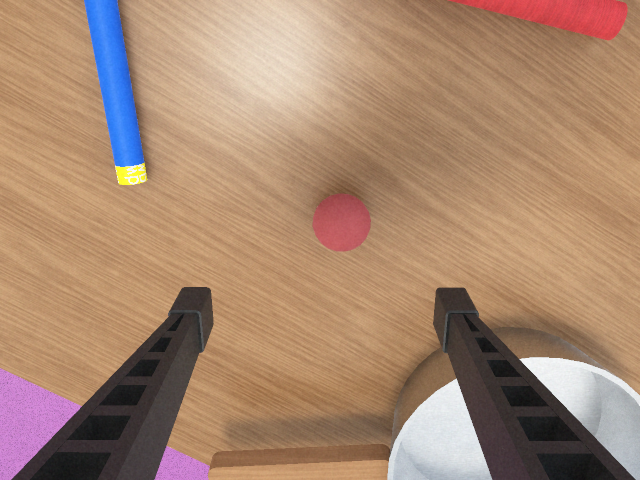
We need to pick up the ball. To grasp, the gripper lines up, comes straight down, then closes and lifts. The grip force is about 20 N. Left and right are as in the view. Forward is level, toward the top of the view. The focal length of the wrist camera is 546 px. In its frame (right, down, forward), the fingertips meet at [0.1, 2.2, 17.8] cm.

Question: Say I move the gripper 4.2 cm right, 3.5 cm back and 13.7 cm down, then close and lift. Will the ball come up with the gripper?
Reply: No

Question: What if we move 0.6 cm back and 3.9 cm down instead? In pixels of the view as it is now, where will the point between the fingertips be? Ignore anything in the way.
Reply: [322, 272]

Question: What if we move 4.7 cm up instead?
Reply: [323, 399]

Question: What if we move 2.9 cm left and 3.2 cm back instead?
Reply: [240, 387]

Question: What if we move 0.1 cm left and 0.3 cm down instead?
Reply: [319, 302]
